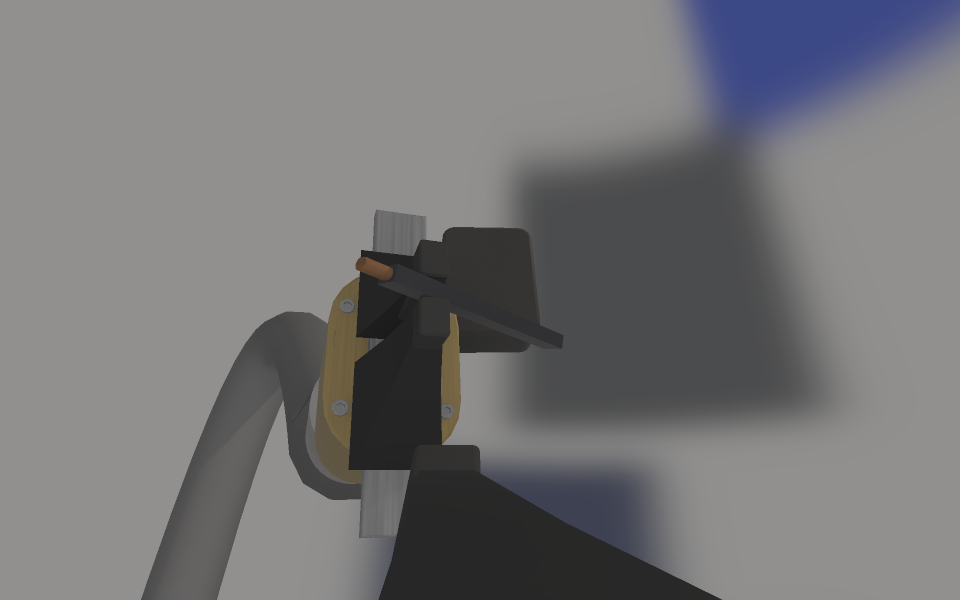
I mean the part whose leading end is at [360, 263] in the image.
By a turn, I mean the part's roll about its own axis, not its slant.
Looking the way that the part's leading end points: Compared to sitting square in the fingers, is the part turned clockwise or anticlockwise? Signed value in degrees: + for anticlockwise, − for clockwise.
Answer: +15
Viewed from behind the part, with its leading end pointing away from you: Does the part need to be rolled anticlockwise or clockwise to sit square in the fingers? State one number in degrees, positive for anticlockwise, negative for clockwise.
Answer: -15
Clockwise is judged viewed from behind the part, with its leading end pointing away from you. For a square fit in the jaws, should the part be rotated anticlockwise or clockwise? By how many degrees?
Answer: 15° clockwise
